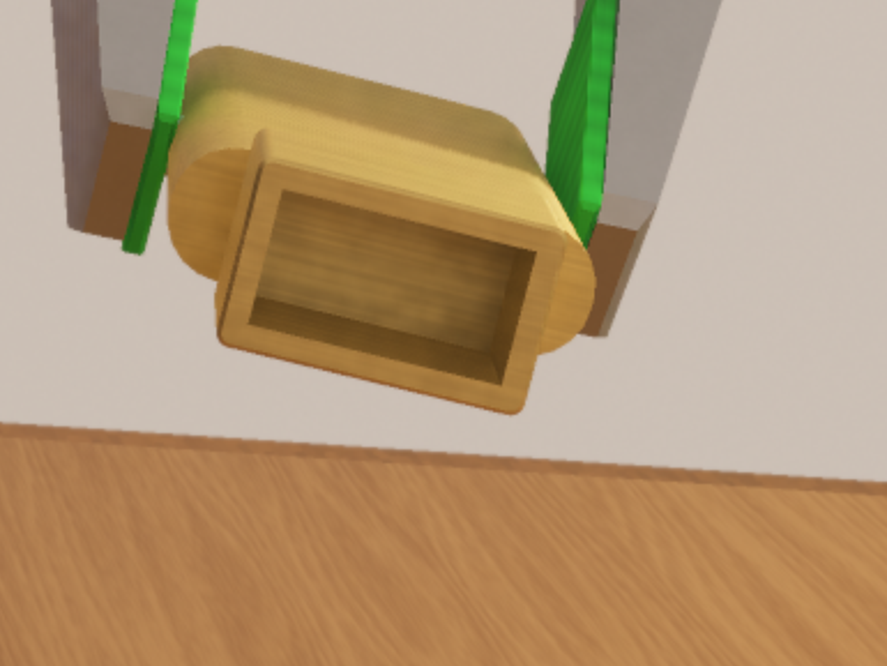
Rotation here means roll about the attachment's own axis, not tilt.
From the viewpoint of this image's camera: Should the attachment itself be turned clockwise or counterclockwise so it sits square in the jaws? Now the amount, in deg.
2° counterclockwise

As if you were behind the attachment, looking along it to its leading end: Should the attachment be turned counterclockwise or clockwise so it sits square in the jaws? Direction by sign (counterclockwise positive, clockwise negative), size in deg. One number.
-2

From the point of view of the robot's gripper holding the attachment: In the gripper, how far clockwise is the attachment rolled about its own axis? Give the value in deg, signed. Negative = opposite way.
-2

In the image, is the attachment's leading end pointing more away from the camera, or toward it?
Toward
